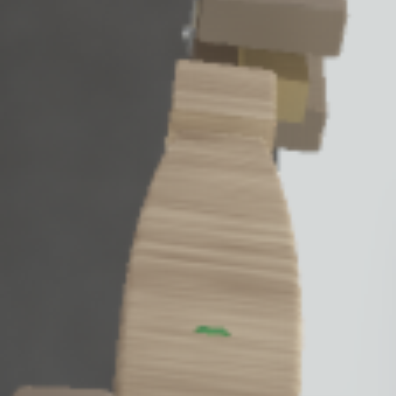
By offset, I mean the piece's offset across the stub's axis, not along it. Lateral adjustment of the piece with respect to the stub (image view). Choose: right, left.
Right

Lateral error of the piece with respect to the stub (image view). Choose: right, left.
Left

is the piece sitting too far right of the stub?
no

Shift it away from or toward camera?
Away

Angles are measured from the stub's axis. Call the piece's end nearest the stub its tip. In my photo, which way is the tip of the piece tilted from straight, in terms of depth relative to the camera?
Toward the camera

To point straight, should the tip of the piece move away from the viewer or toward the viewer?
away

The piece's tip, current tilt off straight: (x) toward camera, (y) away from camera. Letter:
x
